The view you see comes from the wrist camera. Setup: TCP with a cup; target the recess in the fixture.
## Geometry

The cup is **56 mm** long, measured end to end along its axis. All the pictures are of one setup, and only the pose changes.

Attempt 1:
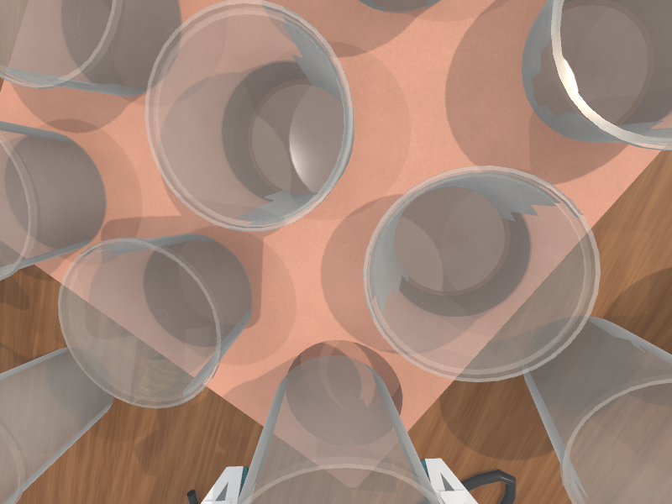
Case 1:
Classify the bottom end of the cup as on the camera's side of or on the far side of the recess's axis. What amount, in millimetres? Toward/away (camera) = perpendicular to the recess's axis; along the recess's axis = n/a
1.7 mm to the far side
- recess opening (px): (342, 395)
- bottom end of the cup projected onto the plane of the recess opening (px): (335, 396)

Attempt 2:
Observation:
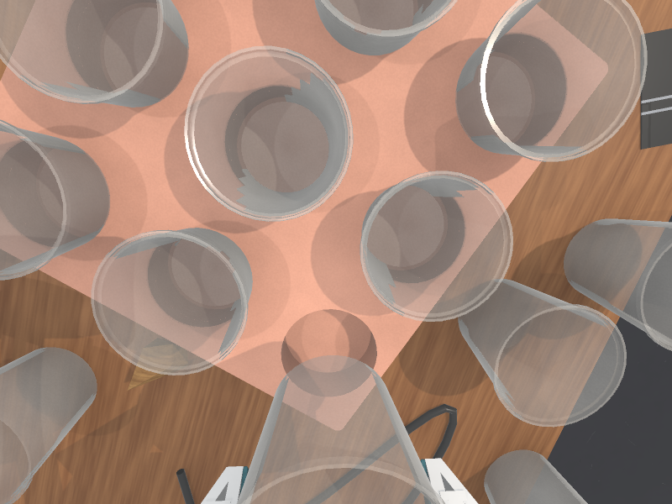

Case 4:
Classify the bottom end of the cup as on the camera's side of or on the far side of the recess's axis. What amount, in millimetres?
0.0 mm

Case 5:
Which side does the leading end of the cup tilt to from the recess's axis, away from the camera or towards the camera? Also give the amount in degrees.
0°
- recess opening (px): (329, 354)
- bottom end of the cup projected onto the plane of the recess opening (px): (329, 354)

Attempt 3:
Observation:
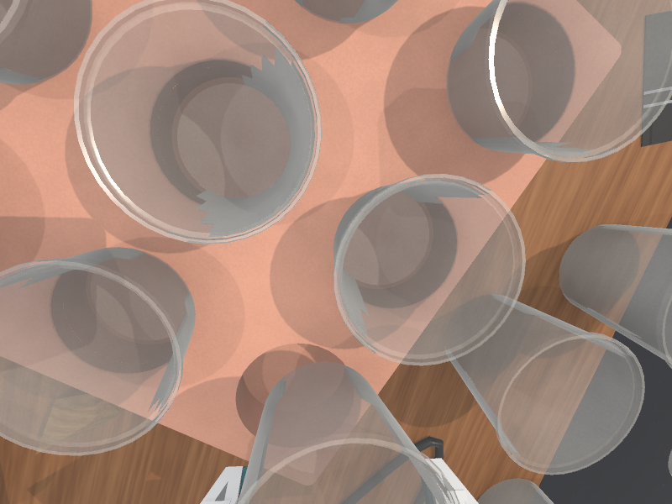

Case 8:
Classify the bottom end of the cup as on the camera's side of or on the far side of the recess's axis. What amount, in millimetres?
3.6 mm to the far side

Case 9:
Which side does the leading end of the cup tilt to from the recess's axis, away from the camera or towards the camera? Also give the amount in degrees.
8° away
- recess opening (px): (296, 397)
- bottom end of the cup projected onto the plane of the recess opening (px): (319, 402)

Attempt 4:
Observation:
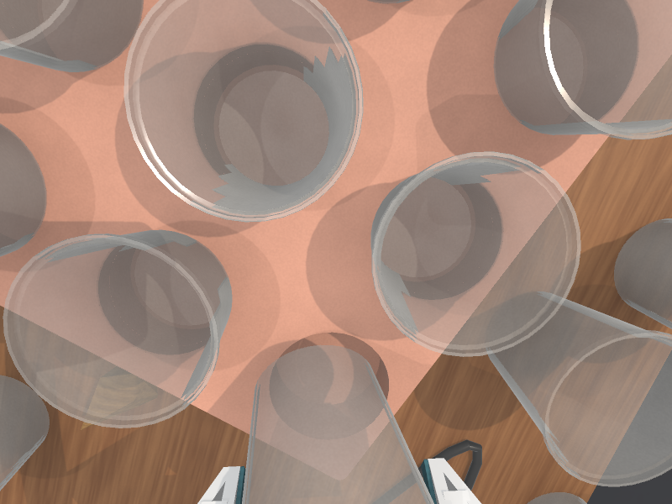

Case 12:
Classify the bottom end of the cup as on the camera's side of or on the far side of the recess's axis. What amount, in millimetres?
4.0 mm to the camera's side

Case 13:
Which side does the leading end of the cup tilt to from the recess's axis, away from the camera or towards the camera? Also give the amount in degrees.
17° towards
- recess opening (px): (329, 387)
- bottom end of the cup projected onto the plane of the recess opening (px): (316, 378)

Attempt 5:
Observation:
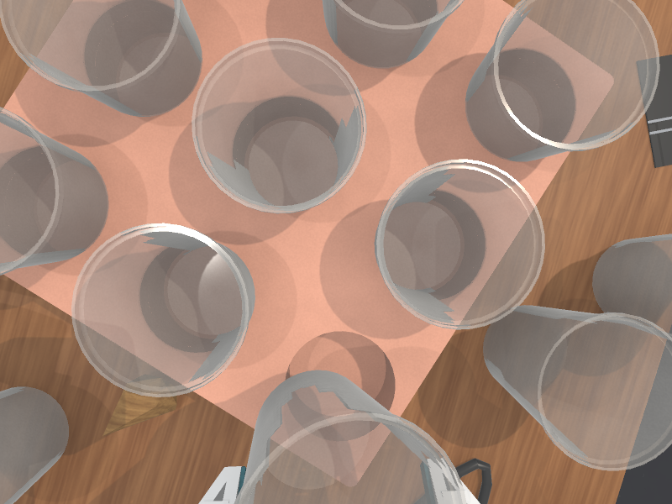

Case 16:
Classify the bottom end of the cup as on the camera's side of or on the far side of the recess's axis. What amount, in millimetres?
9.2 mm to the far side

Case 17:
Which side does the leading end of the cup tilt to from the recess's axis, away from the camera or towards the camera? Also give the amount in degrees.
3° away
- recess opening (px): (340, 386)
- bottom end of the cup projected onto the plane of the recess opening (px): (315, 409)

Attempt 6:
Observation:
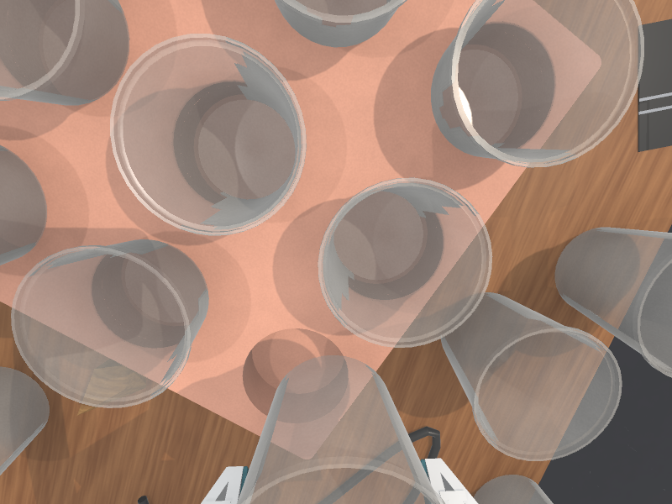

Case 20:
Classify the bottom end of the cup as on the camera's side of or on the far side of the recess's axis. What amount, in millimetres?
2.8 mm to the camera's side

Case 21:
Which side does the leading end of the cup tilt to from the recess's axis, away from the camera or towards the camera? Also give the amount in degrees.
0°
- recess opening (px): (295, 377)
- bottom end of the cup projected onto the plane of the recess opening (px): (330, 372)

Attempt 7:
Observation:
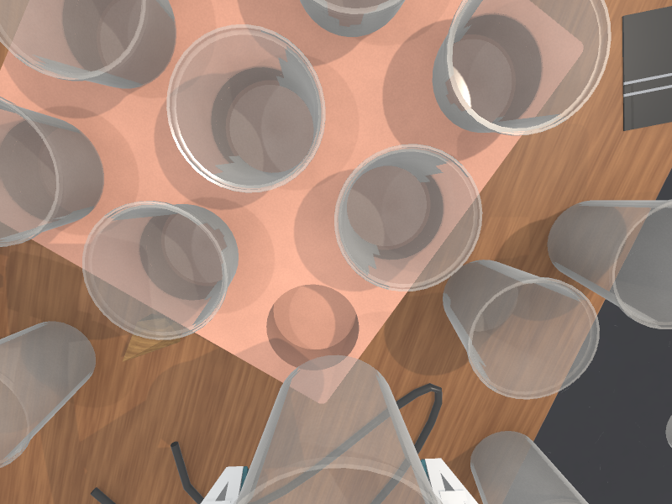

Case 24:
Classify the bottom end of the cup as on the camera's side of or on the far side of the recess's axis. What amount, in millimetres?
8.7 mm to the far side

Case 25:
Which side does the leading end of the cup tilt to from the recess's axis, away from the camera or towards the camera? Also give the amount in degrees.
0°
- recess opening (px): (312, 328)
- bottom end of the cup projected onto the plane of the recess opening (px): (334, 345)

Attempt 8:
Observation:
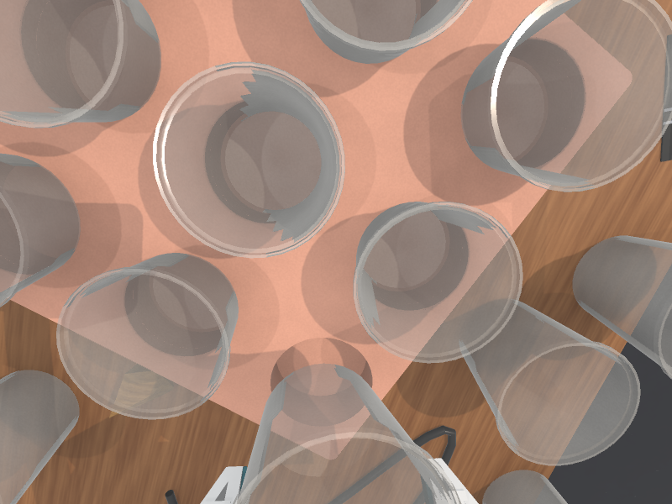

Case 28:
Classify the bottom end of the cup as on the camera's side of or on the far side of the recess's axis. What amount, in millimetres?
4.7 mm to the camera's side

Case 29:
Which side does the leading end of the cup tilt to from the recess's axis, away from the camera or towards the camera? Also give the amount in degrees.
11° away
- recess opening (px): (321, 383)
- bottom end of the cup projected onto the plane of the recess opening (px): (321, 374)
